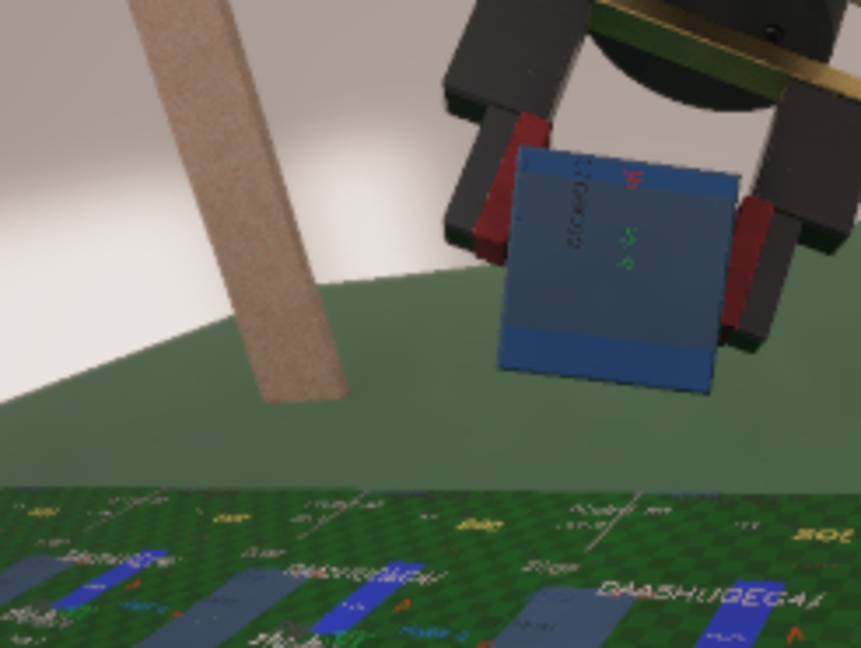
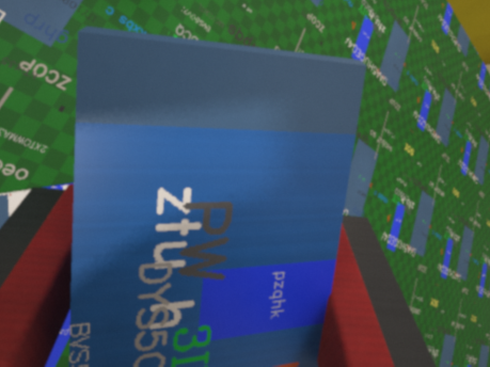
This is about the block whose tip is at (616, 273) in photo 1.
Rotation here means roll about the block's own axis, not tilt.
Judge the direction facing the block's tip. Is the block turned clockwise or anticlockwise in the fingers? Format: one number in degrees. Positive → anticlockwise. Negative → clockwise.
13
